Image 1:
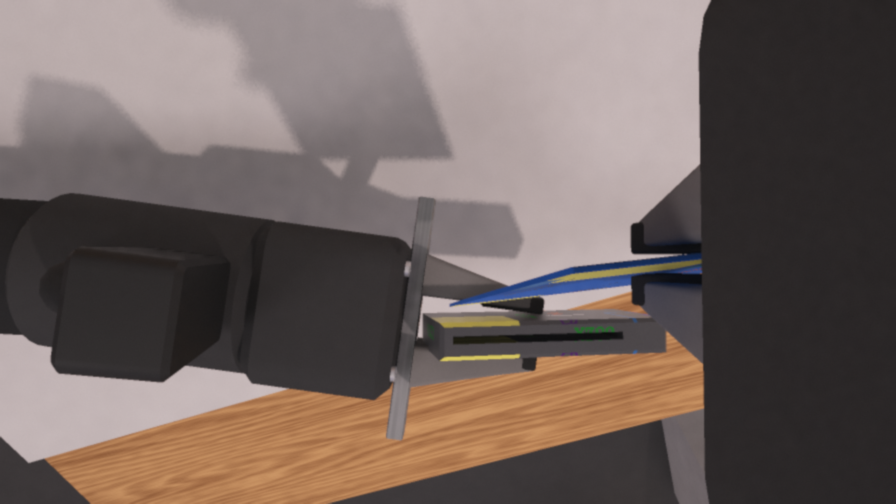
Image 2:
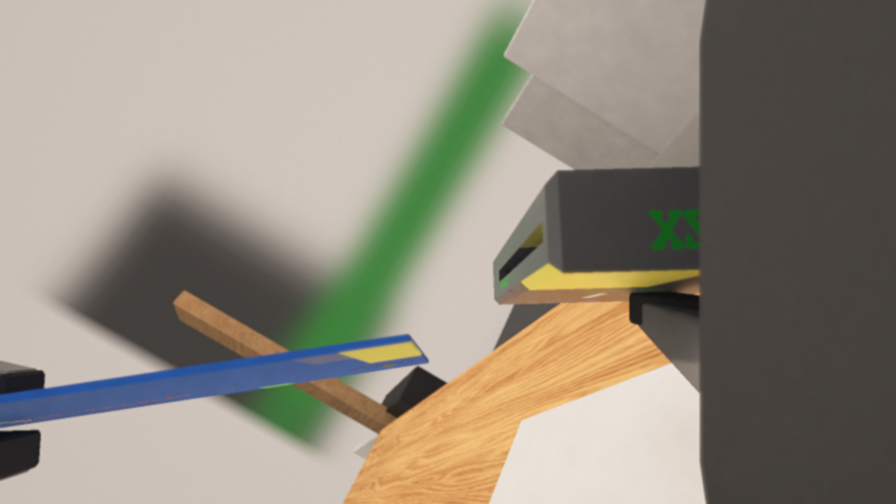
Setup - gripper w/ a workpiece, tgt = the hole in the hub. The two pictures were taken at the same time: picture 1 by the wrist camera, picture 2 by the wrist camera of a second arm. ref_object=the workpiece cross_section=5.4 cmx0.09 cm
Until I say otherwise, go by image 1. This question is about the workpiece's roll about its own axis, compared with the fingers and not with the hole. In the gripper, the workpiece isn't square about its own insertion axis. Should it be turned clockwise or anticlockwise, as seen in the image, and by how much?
clockwise, 6°
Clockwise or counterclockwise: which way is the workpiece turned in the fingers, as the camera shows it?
counterclockwise
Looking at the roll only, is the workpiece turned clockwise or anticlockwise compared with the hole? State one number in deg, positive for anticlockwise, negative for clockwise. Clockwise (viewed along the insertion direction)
6
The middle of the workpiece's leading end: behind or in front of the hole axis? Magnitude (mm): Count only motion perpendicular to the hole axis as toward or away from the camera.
In front, 8.5 mm
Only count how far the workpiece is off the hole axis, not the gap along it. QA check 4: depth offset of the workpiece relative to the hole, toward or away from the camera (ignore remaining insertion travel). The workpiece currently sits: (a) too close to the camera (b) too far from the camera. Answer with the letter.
a
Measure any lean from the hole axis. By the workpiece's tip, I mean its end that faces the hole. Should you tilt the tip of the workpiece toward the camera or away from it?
toward
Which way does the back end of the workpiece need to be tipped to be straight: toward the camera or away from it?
The back end needs to be tipped away from the camera.
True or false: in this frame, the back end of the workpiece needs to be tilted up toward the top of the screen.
False
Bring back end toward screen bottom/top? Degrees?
Toward screen bottom, 7°
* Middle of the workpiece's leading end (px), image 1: [542, 294]
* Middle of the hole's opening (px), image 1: [540, 337]
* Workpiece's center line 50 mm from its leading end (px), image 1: [628, 276]
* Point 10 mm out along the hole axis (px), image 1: [552, 342]
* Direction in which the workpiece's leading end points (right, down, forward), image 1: [-0.18, 0.14, 0.97]
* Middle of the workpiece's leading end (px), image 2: [422, 352]
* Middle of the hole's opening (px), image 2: [514, 260]
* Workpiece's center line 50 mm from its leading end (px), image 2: [92, 402]
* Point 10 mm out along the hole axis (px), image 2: [453, 262]
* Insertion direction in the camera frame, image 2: [1.00, -0.03, 0.01]
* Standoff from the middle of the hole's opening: 15.2 mm
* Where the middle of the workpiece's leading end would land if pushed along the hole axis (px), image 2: [522, 350]
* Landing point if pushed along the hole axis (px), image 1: [525, 291]
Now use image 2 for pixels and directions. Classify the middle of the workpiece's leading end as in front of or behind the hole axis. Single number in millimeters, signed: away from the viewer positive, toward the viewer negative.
-5.6
